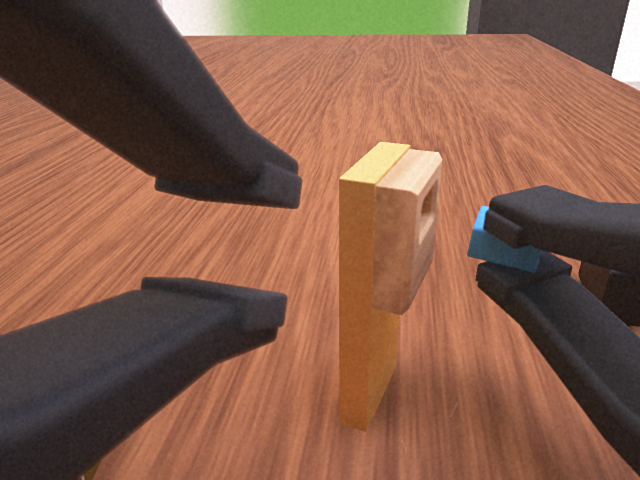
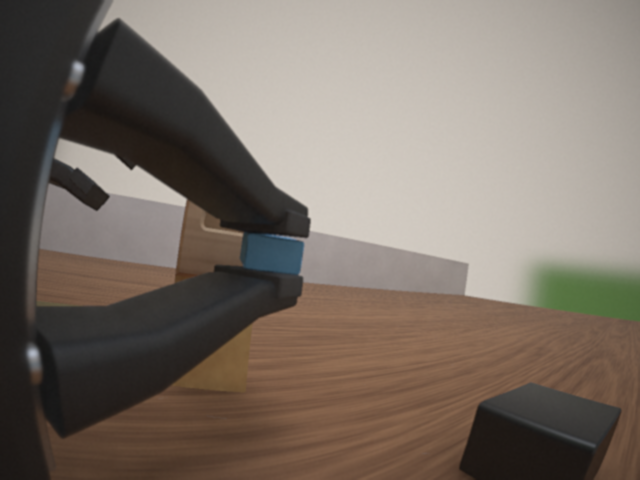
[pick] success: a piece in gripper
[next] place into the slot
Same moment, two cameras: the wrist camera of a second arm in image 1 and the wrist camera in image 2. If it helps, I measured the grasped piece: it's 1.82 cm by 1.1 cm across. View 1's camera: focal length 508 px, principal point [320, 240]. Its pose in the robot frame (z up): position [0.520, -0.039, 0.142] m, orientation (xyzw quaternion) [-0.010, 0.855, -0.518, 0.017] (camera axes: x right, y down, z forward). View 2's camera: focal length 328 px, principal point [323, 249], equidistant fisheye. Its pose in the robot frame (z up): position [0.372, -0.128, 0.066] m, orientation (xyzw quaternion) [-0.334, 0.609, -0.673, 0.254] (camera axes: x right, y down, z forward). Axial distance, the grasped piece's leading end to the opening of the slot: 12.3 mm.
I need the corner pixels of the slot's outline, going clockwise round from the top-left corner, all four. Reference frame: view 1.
[437, 181], [434, 216], [419, 242], [422, 204]

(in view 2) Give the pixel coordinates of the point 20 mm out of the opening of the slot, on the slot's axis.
[231, 210]

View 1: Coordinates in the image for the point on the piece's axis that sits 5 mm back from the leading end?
[489, 233]

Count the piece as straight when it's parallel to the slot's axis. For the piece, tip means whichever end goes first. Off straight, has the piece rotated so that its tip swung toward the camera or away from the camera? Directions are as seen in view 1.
Toward the camera

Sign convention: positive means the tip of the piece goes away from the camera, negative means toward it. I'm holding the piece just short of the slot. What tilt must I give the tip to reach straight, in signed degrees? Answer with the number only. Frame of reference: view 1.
2.1

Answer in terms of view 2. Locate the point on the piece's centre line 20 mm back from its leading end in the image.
[274, 254]

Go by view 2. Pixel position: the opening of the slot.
[228, 215]

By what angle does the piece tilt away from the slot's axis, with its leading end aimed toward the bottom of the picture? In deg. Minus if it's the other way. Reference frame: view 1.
-3.9

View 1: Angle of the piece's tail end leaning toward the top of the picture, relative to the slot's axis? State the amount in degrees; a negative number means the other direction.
-3.9

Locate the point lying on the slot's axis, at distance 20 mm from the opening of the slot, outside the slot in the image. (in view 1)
[498, 221]

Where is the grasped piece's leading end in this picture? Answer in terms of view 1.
[474, 230]

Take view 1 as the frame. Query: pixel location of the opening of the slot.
[428, 210]

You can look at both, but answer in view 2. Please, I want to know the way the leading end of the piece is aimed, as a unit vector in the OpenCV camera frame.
[-0.31, -0.09, 0.95]

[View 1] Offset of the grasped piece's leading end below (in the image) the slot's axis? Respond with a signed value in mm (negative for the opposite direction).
4

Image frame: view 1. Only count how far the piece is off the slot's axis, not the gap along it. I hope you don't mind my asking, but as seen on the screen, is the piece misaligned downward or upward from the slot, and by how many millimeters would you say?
Downward, 4 mm

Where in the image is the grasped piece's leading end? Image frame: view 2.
[265, 249]

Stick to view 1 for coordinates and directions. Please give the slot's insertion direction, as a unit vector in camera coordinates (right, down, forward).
[-0.91, -0.17, 0.37]

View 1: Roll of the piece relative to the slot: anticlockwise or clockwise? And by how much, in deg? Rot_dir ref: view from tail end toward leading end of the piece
Anticlockwise, 0.9°

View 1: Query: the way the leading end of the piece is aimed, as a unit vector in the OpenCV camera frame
[-0.91, -0.24, 0.33]

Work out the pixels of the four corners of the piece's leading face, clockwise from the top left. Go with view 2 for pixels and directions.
[244, 232], [289, 238], [285, 265], [240, 259]

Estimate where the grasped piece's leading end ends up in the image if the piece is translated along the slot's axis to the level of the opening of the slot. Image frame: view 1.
[436, 224]

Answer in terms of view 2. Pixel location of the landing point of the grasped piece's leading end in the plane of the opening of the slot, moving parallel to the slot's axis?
[260, 248]

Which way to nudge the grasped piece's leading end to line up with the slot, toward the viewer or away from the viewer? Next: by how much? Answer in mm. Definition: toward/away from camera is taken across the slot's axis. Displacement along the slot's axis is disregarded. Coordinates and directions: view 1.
Toward, 18 mm

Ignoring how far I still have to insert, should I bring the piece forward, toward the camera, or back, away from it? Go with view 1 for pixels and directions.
I should bring it forward.

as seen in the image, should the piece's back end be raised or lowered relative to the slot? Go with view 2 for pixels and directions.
it should be raised.

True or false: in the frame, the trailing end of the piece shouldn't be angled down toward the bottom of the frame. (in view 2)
True

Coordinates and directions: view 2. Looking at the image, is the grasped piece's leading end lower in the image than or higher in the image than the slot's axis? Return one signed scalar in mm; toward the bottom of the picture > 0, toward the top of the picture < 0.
13
